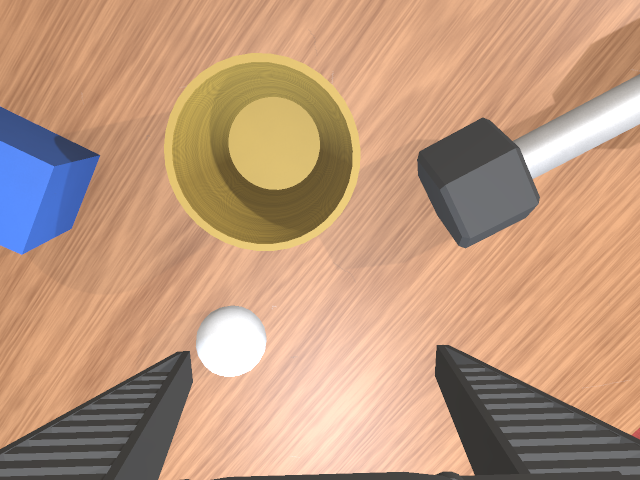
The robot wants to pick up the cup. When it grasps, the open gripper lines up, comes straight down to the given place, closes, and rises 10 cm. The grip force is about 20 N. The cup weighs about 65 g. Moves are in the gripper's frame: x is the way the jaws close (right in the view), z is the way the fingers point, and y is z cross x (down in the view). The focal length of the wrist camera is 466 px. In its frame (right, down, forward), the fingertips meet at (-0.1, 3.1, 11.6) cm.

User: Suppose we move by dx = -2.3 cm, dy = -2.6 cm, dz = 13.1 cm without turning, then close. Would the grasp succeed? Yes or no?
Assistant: No

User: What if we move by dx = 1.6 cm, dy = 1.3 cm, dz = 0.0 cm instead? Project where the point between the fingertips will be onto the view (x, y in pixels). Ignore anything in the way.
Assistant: (377, 406)

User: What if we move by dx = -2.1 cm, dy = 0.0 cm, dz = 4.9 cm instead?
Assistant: (253, 290)

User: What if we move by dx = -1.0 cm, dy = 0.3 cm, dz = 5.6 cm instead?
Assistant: (285, 289)
